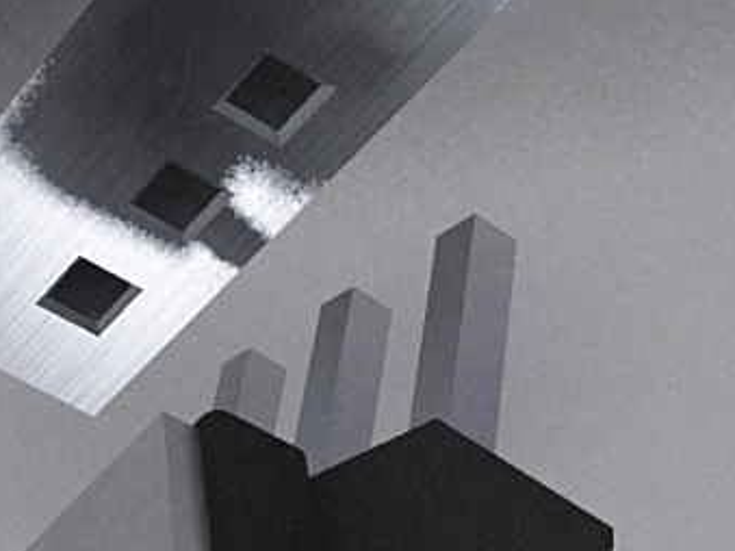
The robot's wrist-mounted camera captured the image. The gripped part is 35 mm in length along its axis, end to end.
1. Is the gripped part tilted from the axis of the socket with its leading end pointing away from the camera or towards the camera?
towards
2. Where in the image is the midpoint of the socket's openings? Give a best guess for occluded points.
(176, 202)
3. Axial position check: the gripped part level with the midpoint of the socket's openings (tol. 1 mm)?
no
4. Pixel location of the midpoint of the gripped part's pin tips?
(356, 307)
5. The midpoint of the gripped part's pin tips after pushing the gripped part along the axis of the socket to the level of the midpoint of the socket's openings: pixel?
(334, 207)
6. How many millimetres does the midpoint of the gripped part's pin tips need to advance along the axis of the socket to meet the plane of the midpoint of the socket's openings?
12 mm
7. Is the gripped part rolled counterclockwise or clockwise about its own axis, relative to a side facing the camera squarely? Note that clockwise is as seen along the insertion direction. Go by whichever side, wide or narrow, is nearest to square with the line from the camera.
clockwise
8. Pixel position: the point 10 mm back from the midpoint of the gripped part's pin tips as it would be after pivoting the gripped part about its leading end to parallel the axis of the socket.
(377, 406)
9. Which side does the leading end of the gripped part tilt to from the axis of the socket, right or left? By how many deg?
16.5 deg right
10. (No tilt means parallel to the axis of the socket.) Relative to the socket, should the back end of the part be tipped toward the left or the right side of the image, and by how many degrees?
Toward the right side, 16.5 degrees
